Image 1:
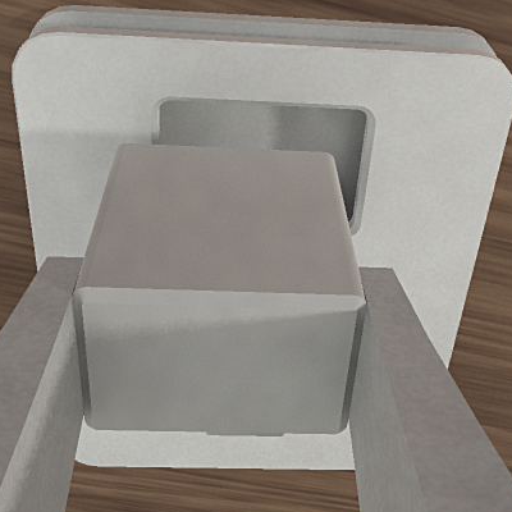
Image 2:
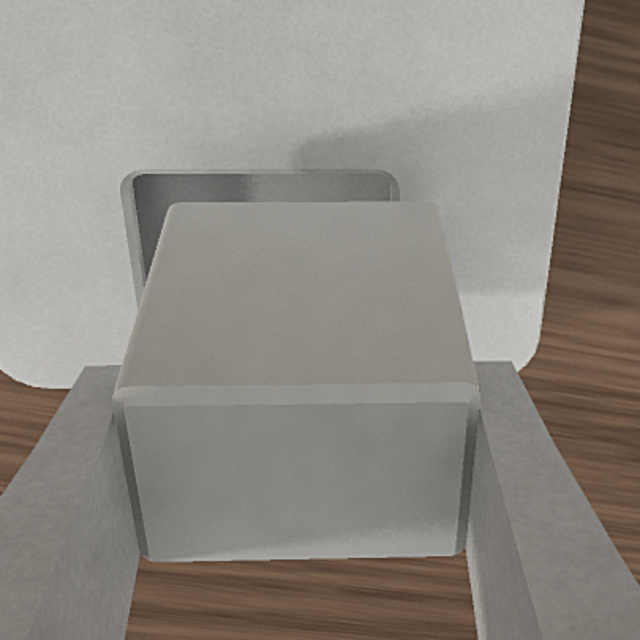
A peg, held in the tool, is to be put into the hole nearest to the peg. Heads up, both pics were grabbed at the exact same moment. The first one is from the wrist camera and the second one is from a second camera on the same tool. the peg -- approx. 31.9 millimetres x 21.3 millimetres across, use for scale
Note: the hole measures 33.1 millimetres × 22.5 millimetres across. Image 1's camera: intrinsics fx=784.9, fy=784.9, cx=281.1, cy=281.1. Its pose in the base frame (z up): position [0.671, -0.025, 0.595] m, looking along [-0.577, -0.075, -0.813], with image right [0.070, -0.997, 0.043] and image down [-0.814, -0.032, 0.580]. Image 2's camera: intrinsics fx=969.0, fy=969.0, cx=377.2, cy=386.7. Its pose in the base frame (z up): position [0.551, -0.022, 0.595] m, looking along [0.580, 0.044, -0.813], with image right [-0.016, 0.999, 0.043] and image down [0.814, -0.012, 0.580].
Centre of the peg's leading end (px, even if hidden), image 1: [224, 207]
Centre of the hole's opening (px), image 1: [261, 172]
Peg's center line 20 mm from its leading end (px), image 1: [222, 281]
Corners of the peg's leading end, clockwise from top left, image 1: [125, 147], [325, 156], [314, 262], [130, 255]
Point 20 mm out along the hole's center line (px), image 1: [264, 238]
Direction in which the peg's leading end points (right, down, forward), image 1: [-0.04, -0.57, 0.82]
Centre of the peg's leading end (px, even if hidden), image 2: [307, 277]
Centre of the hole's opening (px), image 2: [264, 257]
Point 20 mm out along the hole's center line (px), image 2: [255, 339]
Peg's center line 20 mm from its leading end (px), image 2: [304, 370]
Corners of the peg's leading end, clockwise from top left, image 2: [178, 207], [430, 206], [423, 340], [193, 342]
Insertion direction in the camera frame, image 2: [-0.04, -0.58, 0.81]
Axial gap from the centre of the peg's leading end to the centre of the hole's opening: 9 mm
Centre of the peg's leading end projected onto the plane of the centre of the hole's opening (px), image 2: [308, 244]
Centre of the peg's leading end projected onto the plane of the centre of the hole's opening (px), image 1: [225, 180]

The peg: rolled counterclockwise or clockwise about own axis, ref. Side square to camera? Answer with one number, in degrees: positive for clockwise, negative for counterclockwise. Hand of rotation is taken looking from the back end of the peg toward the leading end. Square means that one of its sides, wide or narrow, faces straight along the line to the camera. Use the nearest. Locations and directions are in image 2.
-3.1

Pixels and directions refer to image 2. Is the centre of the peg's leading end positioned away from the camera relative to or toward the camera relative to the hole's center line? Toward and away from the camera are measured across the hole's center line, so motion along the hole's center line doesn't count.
Toward

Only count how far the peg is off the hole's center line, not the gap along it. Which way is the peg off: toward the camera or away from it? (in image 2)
Toward the camera, 2 mm.

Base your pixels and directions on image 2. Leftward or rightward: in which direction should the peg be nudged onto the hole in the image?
Leftward

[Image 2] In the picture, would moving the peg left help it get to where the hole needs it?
Yes

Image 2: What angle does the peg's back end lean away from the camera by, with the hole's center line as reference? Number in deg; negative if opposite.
+0.7
